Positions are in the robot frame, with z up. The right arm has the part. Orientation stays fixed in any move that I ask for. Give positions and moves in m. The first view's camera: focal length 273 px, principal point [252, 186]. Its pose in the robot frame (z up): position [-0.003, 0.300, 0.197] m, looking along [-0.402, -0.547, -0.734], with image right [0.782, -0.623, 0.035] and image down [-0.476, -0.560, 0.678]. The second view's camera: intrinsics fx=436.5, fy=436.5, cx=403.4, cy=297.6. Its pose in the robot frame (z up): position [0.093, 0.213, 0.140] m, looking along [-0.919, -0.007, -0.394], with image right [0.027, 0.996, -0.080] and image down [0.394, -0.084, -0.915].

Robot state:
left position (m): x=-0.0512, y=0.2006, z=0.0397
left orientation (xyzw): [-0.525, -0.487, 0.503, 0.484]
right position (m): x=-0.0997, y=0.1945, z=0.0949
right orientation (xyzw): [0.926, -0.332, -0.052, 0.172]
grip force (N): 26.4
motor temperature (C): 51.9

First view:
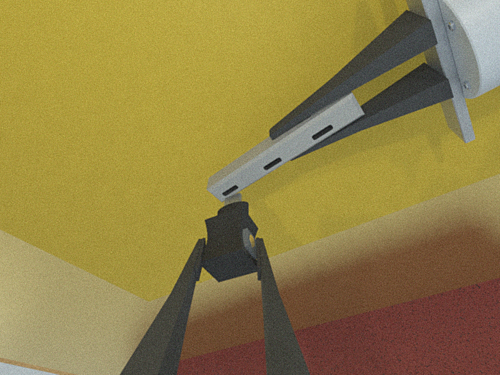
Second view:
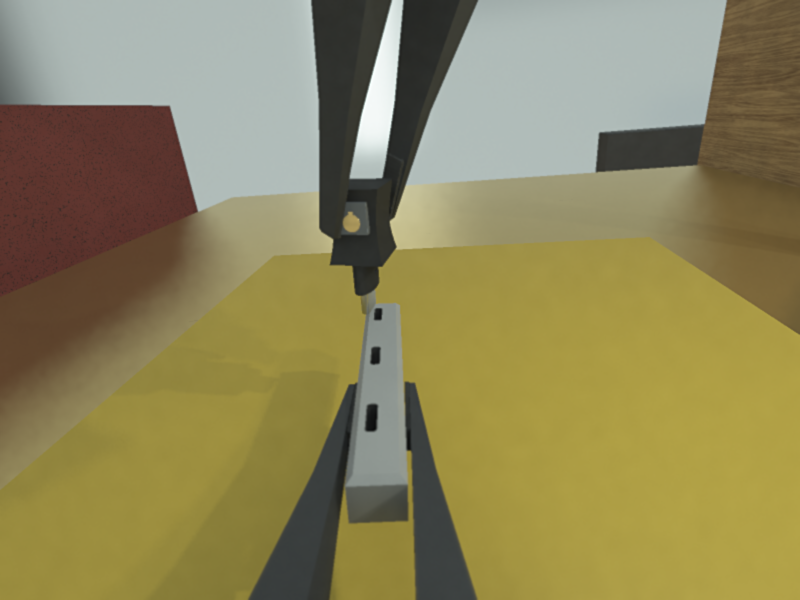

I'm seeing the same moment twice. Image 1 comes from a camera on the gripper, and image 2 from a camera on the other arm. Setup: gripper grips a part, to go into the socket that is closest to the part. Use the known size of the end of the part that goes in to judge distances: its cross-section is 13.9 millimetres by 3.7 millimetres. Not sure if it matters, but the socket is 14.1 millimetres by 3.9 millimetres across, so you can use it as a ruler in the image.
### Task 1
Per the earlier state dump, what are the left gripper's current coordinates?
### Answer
x=-0.0512, y=0.2006, z=0.0397
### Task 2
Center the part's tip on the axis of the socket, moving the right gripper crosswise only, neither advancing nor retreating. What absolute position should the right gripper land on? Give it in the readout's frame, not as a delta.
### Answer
x=-0.0993, y=0.1987, z=0.0947
